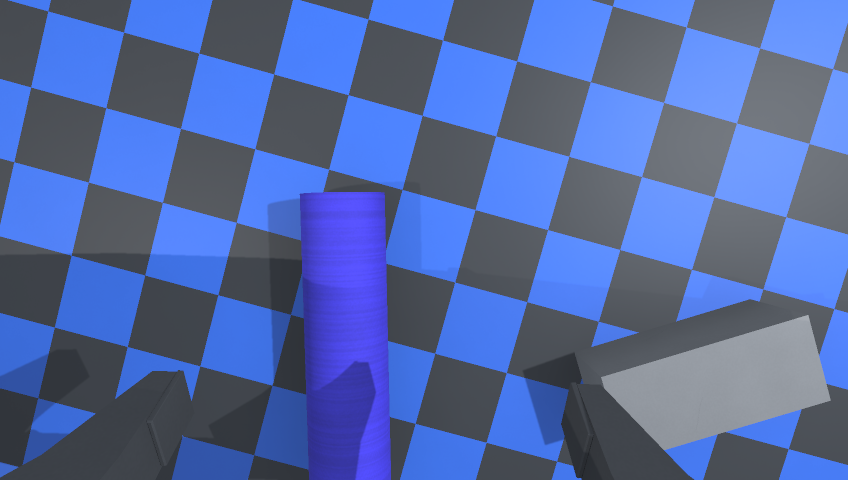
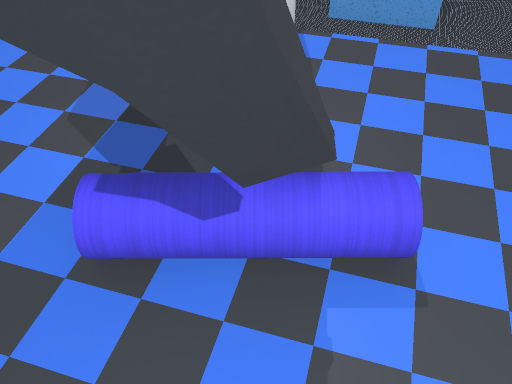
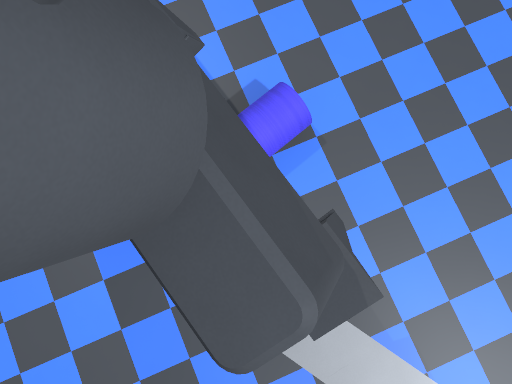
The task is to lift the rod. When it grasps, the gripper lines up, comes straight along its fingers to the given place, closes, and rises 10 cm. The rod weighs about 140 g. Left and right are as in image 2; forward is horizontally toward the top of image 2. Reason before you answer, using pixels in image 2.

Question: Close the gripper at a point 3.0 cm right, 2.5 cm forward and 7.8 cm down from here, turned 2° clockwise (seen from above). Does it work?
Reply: Open fingertips: (359, 281) and (344, 110)
Their height above the table: 3.8 cm
Way in: clear.
The fingers overlap it by 0.3 cm from their tips.
They meet a corner or a slope.
That's too steep for friction to hold.
Answer: No.
